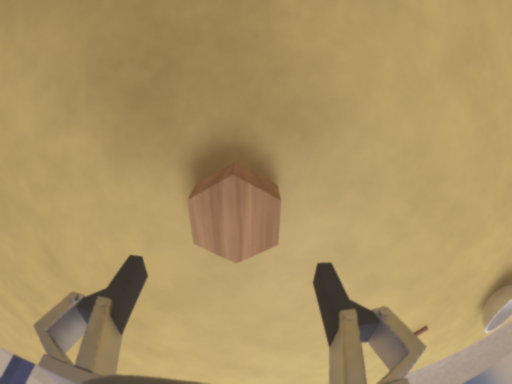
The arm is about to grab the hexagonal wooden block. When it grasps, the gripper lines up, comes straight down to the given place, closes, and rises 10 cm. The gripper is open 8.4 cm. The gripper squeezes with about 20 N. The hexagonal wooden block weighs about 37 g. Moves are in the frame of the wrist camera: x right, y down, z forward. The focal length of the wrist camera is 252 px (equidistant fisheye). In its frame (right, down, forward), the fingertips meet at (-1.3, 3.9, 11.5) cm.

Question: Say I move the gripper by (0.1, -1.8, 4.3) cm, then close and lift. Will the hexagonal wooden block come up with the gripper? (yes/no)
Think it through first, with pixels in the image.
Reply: Open fingertips: (172, 221) and (301, 224)
Their height above the table: 1.9 cm
Way in: clear.
The fingers overlap it by 0.4 cm from their tips.
Width at the pads: 5.5 cm
Once gripped, the pads press on it head-on.
Weight: about 37 g
Center of mass: (235, 214), 0.2 cm horizontally from the middle of where it's gripped
The pads can hold that.
Answer: yes
